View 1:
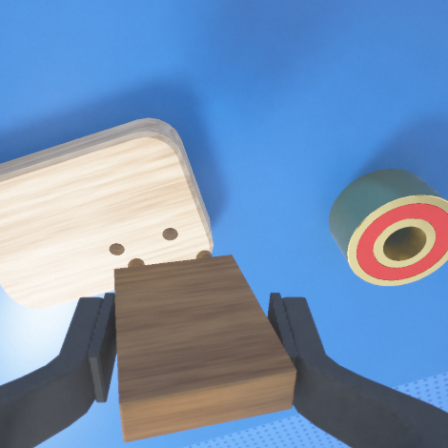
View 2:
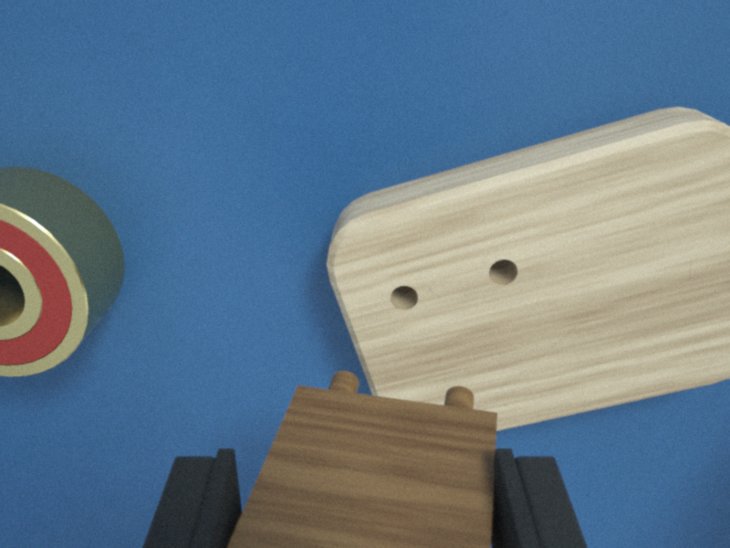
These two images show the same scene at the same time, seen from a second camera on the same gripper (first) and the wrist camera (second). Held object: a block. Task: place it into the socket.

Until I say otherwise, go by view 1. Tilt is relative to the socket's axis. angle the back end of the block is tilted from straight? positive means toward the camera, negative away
+8°

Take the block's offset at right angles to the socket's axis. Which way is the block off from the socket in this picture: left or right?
right

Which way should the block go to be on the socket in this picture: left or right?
left

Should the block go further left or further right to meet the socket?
left

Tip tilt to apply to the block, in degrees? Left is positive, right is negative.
-9°

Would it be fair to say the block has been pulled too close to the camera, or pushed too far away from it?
pulled

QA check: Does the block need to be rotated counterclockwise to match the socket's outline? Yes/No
Yes
